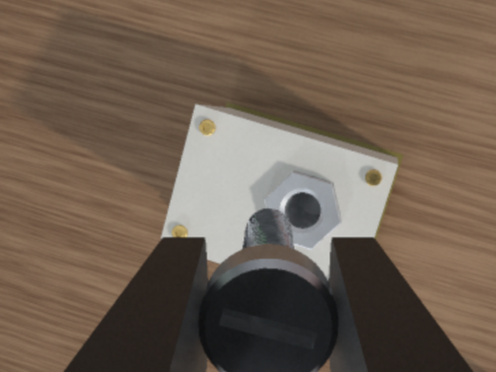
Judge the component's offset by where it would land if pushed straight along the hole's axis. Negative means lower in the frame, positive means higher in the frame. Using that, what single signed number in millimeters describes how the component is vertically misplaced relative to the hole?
+2.5 mm
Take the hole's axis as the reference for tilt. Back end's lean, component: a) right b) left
a
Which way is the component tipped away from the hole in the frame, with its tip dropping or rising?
rising
